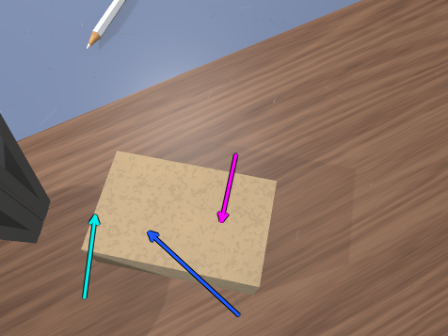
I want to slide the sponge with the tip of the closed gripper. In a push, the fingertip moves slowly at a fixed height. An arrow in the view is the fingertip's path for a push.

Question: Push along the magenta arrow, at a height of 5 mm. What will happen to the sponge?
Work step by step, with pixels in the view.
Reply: The push goes from (235, 154) to (221, 221).
In the view, it goes mostly down.
The center of mass is at (184, 222). Projected to the push's height, it's at (185, 227).
The push's line passes right of the center of mass.
Pushing down, right of the center of mass, turns it clockwise.
Answer: It slides, and turns clockwise by about 25° (seen from above).
